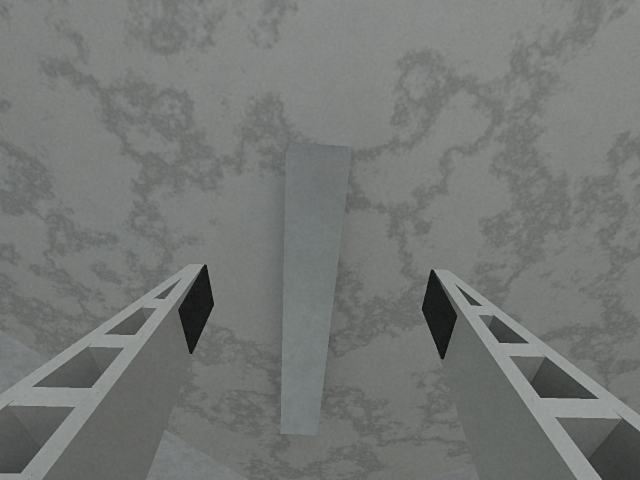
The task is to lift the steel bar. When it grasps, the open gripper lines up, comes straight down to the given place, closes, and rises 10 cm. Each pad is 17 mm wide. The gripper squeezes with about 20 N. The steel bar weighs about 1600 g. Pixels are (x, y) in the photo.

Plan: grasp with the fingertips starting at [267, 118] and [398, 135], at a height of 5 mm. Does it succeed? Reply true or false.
false
